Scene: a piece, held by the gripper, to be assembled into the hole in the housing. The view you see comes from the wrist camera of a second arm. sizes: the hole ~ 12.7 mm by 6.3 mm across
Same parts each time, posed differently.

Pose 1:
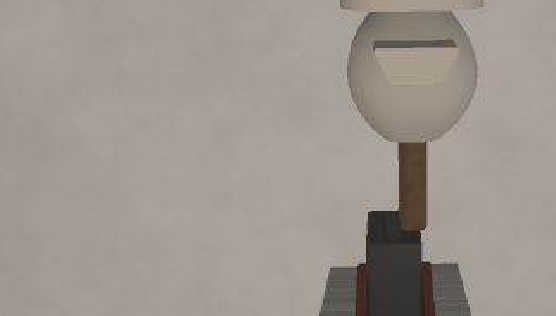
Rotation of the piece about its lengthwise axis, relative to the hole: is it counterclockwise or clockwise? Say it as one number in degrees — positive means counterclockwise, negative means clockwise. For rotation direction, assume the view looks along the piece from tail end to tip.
1
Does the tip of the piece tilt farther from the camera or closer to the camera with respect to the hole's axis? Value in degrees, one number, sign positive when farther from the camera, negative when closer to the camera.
0
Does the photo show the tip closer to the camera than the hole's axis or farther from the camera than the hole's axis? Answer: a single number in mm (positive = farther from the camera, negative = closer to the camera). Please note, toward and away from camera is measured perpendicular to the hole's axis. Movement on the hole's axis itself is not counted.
-4
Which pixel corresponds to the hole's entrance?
[393, 226]
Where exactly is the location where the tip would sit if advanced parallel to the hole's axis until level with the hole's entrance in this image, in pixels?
[413, 232]

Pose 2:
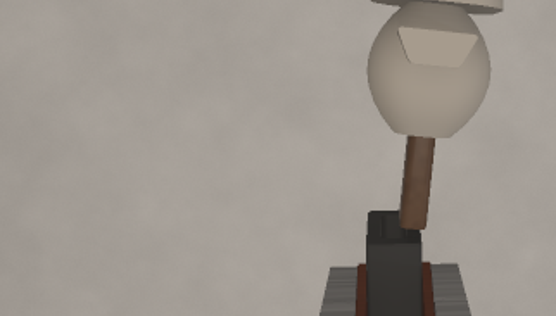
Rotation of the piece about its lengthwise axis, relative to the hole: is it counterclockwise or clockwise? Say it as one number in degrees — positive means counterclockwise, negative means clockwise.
0
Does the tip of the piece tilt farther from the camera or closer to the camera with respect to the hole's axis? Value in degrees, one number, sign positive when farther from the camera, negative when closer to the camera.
-12
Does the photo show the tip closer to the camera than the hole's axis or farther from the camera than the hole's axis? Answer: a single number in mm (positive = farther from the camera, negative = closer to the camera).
-3
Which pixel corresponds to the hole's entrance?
[393, 226]
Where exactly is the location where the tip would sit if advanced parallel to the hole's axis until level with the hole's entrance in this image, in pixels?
[412, 232]

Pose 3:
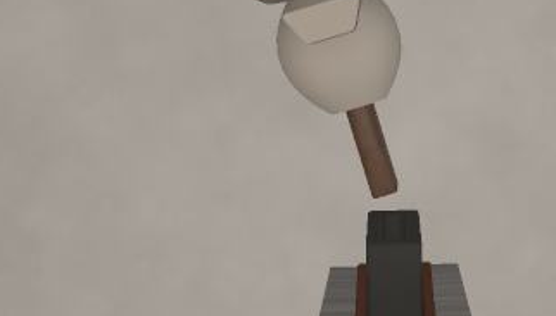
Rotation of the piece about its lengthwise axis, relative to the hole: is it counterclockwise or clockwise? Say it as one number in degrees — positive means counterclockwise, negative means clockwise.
0
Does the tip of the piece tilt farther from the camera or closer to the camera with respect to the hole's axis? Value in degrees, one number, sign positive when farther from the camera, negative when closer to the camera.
-12
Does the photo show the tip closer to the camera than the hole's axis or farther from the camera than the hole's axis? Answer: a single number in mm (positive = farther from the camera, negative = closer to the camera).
0
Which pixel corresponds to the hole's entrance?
[393, 226]
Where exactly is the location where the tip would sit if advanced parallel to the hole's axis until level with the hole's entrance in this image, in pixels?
[386, 226]

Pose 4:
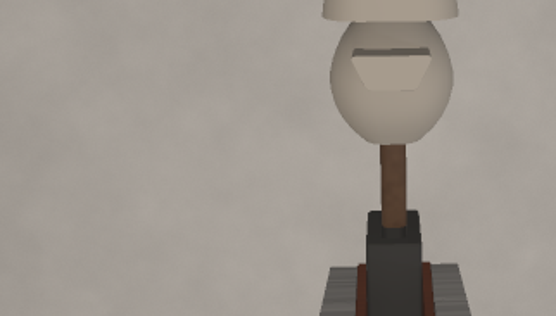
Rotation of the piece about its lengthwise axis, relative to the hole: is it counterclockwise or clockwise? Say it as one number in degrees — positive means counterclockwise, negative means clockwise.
0
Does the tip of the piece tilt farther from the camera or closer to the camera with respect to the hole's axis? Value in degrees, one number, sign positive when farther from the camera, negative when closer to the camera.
0
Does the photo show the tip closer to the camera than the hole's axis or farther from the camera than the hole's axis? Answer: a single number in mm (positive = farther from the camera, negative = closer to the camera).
5
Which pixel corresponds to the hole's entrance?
[393, 226]
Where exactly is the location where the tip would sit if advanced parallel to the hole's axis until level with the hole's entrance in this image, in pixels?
[394, 217]

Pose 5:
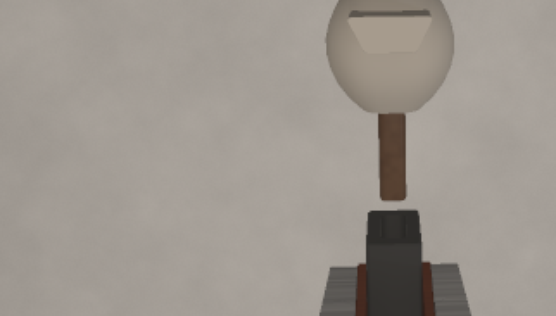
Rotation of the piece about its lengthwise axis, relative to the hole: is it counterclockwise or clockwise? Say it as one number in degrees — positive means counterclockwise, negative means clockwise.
0
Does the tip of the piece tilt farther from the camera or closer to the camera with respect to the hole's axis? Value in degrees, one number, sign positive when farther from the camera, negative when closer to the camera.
0
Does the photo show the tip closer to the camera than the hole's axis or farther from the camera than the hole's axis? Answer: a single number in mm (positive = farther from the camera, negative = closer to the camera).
0
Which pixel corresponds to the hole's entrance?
[393, 226]
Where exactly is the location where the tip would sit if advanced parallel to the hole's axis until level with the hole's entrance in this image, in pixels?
[393, 226]

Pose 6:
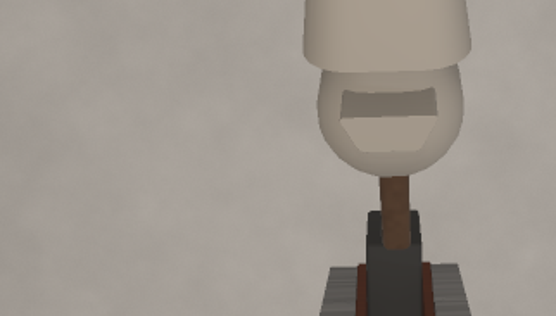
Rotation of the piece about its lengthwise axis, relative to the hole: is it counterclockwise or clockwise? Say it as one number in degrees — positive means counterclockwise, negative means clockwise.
-1
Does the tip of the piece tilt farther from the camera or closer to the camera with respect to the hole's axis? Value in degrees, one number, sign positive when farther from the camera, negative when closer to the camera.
18
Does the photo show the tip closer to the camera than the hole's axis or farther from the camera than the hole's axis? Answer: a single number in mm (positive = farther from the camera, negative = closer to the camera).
-11
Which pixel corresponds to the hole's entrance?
[393, 226]
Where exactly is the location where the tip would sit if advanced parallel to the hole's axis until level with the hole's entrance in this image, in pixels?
[397, 247]

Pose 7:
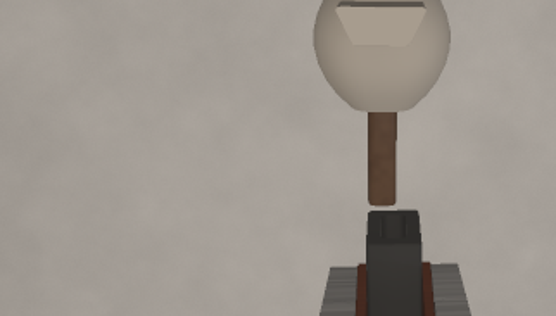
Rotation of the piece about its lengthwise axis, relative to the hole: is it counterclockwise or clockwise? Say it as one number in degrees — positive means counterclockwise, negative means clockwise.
0
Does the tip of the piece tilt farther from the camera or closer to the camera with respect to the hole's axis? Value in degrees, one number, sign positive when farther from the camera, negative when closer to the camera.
-1
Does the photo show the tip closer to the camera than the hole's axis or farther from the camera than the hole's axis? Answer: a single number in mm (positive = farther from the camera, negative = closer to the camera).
-9
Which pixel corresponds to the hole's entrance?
[393, 226]
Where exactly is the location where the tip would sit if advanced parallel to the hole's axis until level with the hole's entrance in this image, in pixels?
[383, 244]

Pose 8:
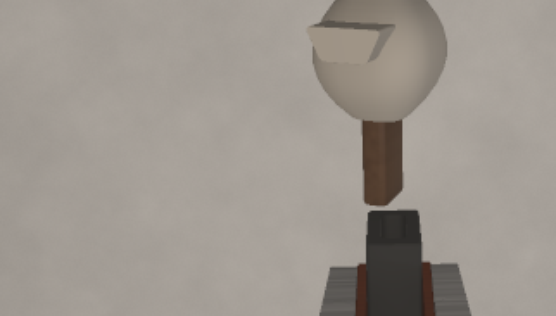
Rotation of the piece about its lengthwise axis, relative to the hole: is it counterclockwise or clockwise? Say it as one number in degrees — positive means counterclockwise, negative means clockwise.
-23
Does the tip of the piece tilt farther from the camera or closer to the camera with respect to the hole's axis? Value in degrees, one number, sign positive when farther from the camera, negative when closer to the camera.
0
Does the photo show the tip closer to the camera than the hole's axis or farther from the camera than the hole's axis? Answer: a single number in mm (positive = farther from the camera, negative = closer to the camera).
5
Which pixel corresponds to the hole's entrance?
[393, 226]
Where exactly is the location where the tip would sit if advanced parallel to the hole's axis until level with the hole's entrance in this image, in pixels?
[384, 217]
